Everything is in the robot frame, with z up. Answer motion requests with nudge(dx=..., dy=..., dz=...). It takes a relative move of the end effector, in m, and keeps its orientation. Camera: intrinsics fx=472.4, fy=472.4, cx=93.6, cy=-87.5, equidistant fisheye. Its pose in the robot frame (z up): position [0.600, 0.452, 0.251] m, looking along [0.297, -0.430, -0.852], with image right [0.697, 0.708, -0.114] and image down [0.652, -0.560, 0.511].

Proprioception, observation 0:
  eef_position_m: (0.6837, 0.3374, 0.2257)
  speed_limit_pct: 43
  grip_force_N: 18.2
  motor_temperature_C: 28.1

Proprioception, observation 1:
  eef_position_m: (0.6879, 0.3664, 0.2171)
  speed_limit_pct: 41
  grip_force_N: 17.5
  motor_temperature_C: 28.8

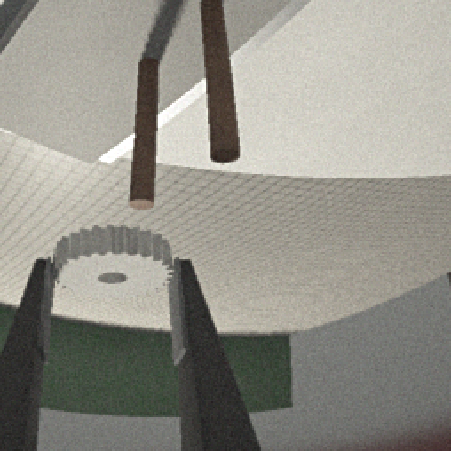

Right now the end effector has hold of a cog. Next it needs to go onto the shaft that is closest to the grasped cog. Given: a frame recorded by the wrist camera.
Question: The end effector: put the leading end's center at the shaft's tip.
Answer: nudge(dx=0.0035, dy=0.0053, dz=-0.0143)
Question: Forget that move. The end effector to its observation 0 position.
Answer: nudge(dx=-0.0042, dy=-0.0290, dz=0.0086)
